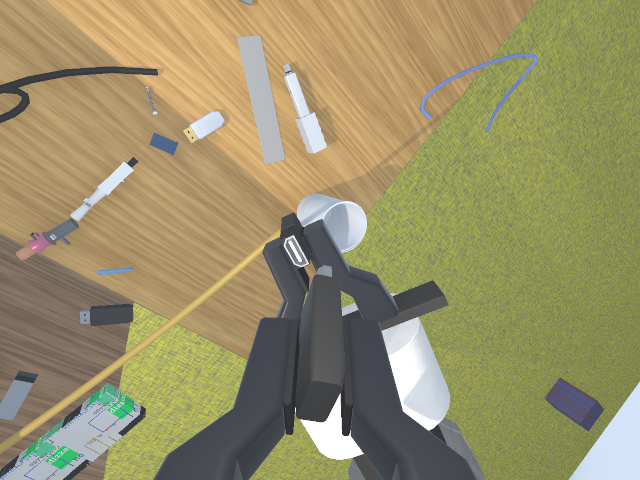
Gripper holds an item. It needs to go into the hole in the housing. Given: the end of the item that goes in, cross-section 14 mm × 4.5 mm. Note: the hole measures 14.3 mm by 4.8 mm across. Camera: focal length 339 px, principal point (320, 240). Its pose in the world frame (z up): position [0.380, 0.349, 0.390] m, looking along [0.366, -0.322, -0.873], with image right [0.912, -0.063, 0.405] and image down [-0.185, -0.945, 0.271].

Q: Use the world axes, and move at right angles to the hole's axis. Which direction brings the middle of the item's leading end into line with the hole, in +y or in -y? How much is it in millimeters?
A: -y, 2 mm
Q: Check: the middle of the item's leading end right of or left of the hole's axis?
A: right
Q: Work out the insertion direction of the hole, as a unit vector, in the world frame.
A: [0.35, 0.13, -0.93]
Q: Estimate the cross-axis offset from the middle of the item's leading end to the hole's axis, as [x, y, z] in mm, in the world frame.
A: [-8.7, -1.7, -3.5]
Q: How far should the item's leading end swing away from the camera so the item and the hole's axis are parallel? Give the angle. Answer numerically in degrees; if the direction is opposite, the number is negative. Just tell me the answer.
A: 7
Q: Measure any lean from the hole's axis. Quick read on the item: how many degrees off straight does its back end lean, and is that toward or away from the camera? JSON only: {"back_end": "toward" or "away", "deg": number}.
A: {"back_end": "away", "deg": 7}
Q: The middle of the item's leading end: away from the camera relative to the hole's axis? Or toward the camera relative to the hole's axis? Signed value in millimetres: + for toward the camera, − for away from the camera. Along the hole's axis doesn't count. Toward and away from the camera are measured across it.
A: 2
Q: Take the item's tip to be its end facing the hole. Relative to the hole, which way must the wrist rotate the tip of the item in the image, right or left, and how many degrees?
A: Left, 5 degrees
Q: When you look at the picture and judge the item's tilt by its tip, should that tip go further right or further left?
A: The tip should go further left.
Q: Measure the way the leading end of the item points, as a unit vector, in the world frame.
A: [0.42, 0.25, -0.87]
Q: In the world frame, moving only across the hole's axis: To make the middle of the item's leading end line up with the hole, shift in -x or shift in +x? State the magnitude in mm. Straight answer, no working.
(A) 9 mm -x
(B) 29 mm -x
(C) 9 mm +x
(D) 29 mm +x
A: A
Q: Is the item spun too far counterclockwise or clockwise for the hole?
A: Clockwise
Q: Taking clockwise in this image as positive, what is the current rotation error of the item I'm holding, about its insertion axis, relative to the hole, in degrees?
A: +39°
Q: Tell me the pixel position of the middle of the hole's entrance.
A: (295, 252)
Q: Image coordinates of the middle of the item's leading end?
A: (320, 279)
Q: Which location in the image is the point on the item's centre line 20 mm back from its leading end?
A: (319, 320)
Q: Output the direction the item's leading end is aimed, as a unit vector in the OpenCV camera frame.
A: [0.01, -0.55, 0.83]
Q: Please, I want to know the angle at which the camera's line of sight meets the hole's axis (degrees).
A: 28°
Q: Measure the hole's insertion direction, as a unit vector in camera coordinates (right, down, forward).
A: [-0.07, -0.44, 0.90]
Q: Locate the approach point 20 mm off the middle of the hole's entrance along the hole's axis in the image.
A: (295, 276)
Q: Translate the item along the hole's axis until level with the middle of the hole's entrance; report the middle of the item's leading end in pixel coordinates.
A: (316, 247)
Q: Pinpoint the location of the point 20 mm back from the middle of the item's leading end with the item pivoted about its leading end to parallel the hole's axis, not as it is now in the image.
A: (324, 313)
